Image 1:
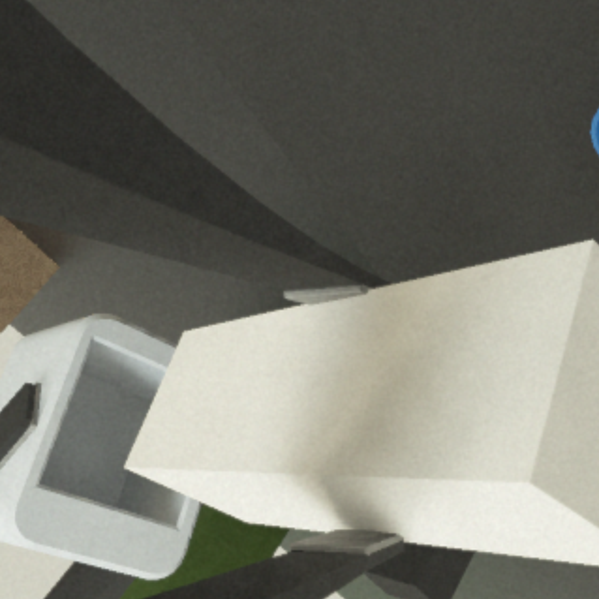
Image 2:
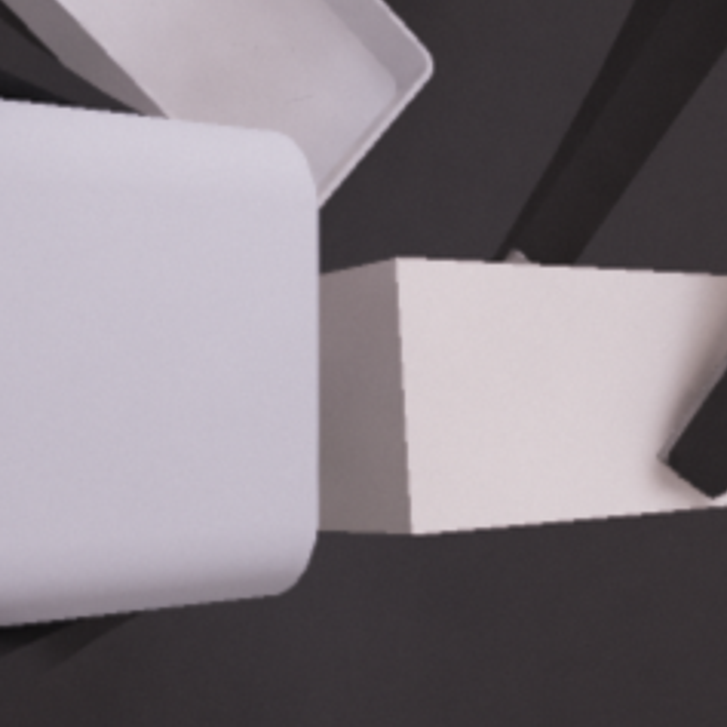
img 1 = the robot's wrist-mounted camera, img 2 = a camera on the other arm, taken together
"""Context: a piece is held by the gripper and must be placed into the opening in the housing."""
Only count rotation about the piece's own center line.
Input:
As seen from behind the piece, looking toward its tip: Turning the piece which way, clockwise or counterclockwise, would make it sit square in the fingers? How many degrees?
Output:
26.2 degrees counterclockwise
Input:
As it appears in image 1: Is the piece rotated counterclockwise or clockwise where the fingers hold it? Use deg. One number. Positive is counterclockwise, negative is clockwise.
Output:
-26.2
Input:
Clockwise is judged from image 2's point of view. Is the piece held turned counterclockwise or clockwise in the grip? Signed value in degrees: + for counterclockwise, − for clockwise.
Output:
26.2
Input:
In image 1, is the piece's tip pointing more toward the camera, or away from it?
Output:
away
